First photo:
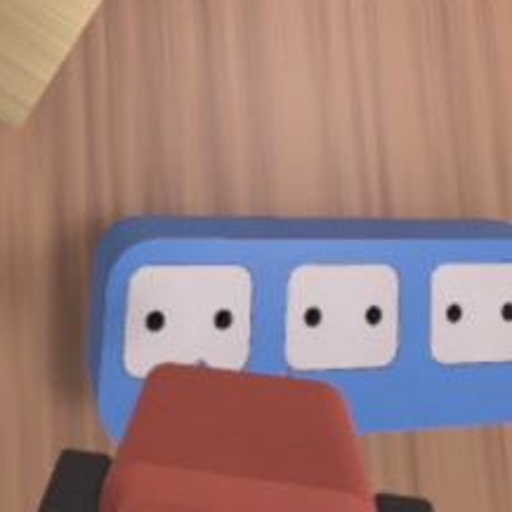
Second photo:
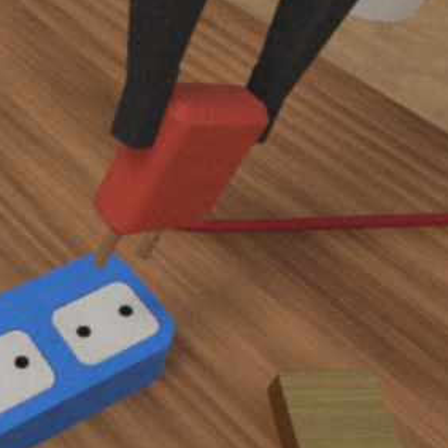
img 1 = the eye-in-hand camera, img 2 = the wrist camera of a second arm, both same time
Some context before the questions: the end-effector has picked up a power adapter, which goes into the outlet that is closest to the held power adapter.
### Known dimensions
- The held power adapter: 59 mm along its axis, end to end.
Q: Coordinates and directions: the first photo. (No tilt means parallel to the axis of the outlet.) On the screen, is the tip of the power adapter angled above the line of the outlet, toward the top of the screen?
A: No
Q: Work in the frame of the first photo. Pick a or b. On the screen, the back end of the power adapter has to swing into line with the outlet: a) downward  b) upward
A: a
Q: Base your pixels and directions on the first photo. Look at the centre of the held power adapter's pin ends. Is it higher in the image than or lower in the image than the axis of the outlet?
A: higher
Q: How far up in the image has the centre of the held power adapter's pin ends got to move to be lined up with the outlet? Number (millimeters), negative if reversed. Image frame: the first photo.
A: -3.5
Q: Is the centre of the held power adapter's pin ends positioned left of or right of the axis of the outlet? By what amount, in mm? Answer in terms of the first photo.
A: right, 1.1 mm
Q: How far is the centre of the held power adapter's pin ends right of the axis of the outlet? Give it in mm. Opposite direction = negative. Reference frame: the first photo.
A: 1.1
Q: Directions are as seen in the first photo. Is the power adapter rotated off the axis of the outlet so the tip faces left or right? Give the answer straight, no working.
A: right
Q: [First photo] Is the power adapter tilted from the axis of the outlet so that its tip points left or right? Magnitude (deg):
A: right, 21.2 degrees
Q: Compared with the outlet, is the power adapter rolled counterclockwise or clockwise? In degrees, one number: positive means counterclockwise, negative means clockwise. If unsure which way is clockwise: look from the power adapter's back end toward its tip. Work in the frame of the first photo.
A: 0.0
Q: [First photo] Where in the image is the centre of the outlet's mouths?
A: [189, 320]
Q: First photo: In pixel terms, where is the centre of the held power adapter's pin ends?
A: [244, 374]
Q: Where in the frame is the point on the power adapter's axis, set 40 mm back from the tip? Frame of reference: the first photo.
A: [239, 480]
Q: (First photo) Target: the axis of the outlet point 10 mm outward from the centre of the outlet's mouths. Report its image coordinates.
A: [200, 335]
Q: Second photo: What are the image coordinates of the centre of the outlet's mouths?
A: [105, 321]
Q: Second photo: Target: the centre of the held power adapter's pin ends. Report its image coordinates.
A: [120, 260]
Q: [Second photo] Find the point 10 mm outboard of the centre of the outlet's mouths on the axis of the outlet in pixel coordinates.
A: [107, 305]
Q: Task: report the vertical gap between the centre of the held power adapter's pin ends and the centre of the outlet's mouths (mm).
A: 39.7 mm
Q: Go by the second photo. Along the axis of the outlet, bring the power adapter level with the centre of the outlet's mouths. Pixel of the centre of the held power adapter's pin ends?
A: [108, 328]
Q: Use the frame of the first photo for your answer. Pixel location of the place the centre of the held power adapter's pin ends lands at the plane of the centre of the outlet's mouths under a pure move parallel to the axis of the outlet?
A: [193, 306]
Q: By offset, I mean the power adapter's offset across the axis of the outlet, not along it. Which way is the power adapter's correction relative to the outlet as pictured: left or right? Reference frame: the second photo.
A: Left
